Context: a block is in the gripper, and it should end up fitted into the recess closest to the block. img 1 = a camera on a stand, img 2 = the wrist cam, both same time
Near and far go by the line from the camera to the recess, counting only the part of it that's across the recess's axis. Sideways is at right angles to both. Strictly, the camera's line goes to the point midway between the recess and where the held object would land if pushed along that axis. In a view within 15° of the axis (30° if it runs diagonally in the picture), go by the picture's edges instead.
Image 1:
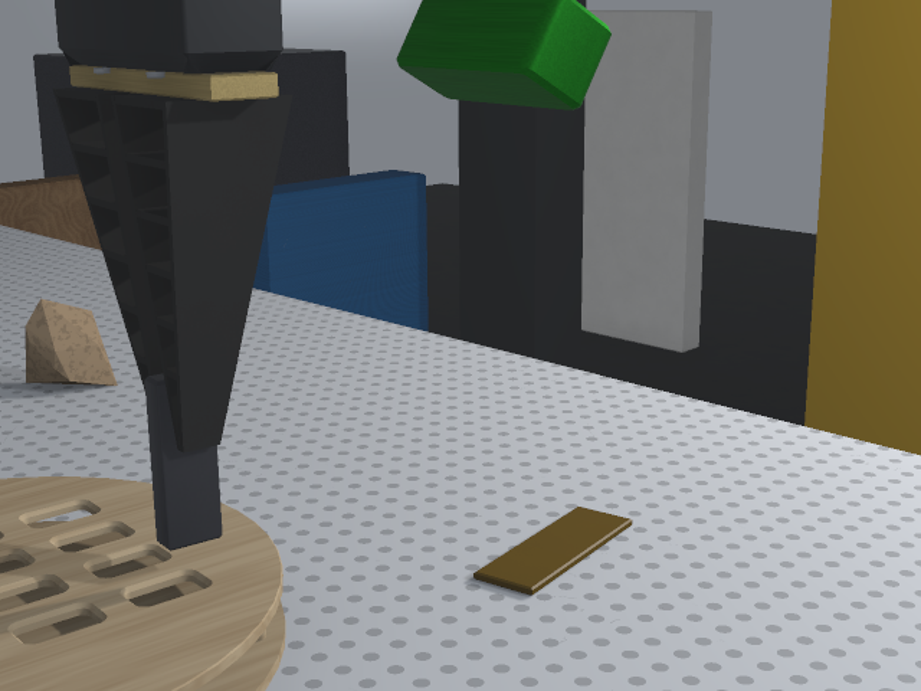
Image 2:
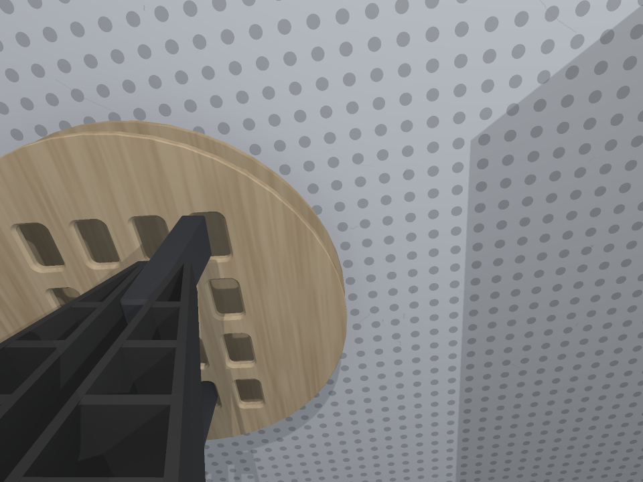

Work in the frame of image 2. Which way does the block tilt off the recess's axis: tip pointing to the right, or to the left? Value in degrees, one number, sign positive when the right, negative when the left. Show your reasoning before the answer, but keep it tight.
Tip at [197, 234]
10 mm back along its center line: [189, 248]
If it were straight, that would be at [189, 248]
The difference has a component of 0.4 px to the left
At about 3.0 px/mm, that's 0.4 / 3.0 = 0.1 mm
Its tail end leans asin(0.1 / 10) = 1° that way, so its tip points to the right
Answer: 1
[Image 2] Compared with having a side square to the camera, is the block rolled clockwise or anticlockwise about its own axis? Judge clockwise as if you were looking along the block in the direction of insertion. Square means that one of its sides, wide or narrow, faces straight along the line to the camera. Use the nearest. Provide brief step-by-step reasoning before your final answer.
Across its tip, its midline runs from [188, 234] to [207, 234]
Square to the camera, that would run from [188, 230] to [206, 239]
So it's rolled about 35° anticlockwise
Answer: Anticlockwise
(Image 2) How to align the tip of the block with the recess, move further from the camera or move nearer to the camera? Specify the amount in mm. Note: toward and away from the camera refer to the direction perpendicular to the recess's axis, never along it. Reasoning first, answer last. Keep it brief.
Image 2: tip at [197, 234], recess at [210, 238]
Image 1: tip at [190, 540], recess at [166, 587]
Let g be the gap along the axis, d the offset away from image 2's camera, and s the offset to the right in image 2
s ≈ -4.9 mm
In image 2 it looks 0.8 mm out along the axis: 0.55 g + 0.83 d + 0.02 s = 0.8
In image 1 it looks 12.3 mm out along the axis: 0.91 g + 0.07 d - 0.42 s = 12.3
Solving: g = 11.8 mm, d = -6.7 mm
Answer: Further, 6.7 mm
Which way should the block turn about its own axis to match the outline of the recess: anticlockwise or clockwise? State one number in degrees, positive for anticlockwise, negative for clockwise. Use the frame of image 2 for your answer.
3
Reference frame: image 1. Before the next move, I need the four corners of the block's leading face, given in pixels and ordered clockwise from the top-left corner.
[159, 543], [209, 530], [220, 538], [170, 551]
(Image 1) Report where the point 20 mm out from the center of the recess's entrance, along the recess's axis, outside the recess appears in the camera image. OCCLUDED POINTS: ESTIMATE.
[161, 521]
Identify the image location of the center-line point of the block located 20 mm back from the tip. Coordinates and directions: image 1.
[185, 474]
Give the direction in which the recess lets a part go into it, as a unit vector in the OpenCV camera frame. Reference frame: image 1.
[0.01, 0.96, 0.26]
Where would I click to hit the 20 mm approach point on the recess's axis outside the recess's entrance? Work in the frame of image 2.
[197, 265]
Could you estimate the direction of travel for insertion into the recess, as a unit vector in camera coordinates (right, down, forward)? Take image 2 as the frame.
[-0.01, -0.50, 0.86]
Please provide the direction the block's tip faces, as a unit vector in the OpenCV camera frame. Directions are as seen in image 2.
[0.01, -0.50, 0.87]
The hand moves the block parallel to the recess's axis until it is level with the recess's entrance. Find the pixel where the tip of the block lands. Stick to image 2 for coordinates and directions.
[205, 220]
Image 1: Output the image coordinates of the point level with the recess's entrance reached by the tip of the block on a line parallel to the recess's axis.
[192, 579]
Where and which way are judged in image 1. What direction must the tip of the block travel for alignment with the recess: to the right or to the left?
Left
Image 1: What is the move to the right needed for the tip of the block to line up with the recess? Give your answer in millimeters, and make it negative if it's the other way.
-7.4
